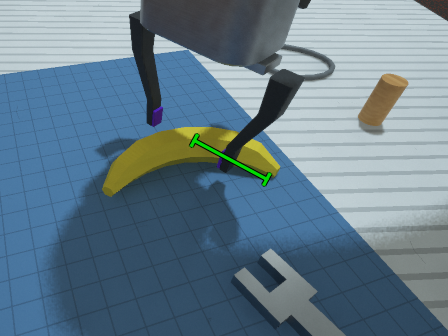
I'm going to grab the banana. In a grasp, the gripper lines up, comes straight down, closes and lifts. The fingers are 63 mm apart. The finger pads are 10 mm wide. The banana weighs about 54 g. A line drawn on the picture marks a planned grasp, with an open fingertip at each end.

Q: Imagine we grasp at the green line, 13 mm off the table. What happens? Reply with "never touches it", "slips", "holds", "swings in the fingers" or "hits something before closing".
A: hits something before closing
